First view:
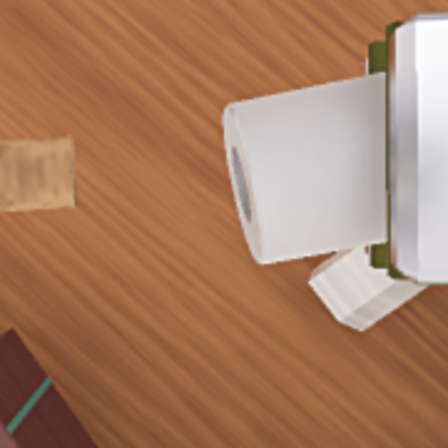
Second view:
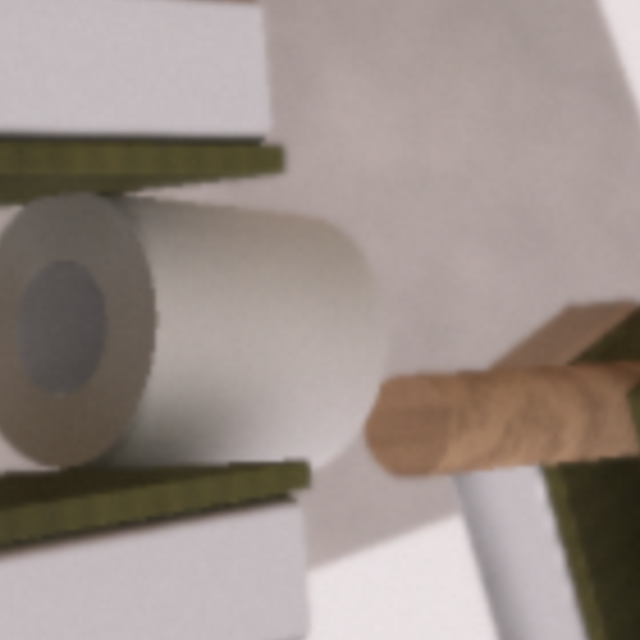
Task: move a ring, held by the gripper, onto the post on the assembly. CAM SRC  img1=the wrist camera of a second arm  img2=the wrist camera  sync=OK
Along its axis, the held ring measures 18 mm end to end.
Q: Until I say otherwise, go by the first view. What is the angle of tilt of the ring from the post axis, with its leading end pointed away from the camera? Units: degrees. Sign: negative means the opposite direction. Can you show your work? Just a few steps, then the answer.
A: If it were straight, the ring would be seen about 92° from end-on
It's seen about 97° from end-on
Its tail end leans 97 - 92 = 5° farther from the camera, so its leading end points closer to the camera
Answer: -5
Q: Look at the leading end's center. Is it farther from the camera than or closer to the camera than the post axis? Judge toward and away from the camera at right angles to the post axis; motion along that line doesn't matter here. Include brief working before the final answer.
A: The first view: leading end at (241,184), post at (73,171)
The second view: leading end at (292,344), post at (406,426)
Let g be the gap along the axis, d the offset away from the first view's camera, and s the offset downward in the first view
s ≈ 2.2 mm
In the first view it looks 14.8 mm out along the axis: 1.0 g + 0.07 d = 14.8
In the second view it looks -5.3 mm across the axis (down is positive): -1.0 d + 0.02 s = -5.3
Solving: g = 14.4 mm, d = 5.3 mm
Answer: farther
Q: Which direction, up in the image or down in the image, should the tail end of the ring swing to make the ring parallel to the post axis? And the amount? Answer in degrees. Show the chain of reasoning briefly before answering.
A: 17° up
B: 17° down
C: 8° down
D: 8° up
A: Leading end at (241,184)
10 mm back along its center line: (356,162)
If it were straight, that would be at (359,177)
The difference has a component of 15.0 px up in the image
At about 11.11 px/mm, that's 15.0 / 11.11 = 1.4 mm
Its tail end leans asin(1.4 / 10) = 8° that way, so its leading end points down in the image
Answer: C
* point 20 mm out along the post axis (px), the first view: (309,155)
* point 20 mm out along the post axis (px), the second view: (210,442)
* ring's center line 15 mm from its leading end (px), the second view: (100,330)
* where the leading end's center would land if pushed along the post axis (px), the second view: (430,339)
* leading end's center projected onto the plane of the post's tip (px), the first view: (79,195)
